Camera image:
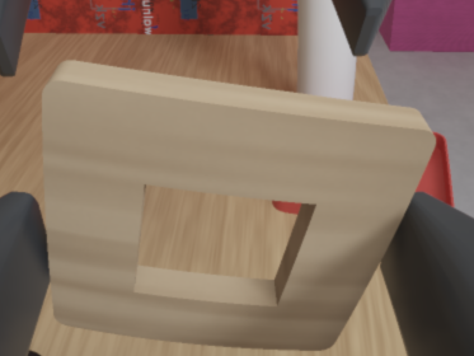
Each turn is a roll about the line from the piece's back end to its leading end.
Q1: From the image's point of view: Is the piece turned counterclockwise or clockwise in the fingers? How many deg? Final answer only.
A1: Clockwise, 9°
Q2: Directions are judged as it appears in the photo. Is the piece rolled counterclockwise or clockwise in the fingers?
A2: Clockwise
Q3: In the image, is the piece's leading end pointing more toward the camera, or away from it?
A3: Away
